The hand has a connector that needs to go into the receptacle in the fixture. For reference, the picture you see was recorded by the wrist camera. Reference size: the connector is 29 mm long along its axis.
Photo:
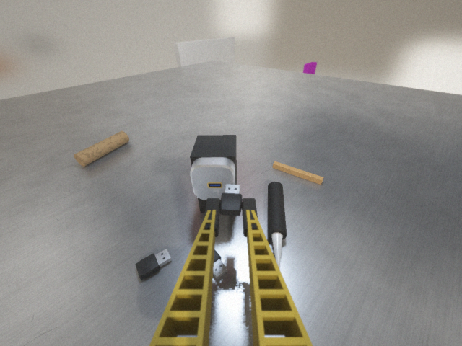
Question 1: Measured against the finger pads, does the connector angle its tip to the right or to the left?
right

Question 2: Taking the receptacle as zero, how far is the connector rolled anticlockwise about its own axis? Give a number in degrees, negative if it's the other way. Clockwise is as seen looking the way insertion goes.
-2

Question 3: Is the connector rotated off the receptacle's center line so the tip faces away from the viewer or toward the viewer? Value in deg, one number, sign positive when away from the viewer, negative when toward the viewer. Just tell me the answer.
-1

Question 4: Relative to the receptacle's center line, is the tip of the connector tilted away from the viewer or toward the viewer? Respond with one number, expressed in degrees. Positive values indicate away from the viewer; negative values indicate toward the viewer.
-1

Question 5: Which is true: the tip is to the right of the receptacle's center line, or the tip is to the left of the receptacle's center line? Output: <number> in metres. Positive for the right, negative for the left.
+0.0164

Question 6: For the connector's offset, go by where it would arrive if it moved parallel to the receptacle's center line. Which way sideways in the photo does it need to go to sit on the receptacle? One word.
left

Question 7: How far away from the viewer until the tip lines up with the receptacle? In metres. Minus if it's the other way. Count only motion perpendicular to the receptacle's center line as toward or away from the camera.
+0.0128

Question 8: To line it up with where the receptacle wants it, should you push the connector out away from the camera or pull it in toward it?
Push out

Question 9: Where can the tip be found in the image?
(232, 186)

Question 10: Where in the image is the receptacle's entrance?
(214, 185)

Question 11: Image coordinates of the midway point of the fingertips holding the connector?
(230, 202)

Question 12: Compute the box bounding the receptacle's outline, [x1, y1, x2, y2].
[208, 183, 221, 187]

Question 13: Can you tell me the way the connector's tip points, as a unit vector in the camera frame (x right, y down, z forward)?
[0.07, -0.62, 0.78]

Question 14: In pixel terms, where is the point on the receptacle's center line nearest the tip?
(213, 195)

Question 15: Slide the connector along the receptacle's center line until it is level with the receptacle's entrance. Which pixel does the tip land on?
(233, 176)

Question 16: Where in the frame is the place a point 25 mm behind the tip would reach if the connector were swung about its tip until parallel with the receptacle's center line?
(232, 207)

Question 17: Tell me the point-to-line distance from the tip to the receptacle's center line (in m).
0.0208 m

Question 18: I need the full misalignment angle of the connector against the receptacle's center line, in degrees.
3°
